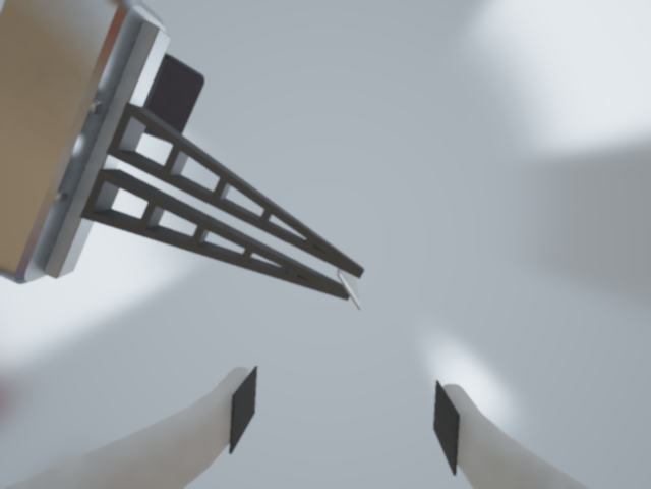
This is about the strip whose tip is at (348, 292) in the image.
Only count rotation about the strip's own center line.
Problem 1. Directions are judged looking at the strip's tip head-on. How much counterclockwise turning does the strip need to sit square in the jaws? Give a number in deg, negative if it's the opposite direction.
30

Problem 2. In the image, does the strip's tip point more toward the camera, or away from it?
Toward

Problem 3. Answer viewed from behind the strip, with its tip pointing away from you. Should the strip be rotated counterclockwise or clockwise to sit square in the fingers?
Clockwise

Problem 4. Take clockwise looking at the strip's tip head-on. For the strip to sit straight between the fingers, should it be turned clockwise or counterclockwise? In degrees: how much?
30° counterclockwise

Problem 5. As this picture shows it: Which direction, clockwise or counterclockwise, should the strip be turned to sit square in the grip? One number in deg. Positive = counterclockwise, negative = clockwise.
30
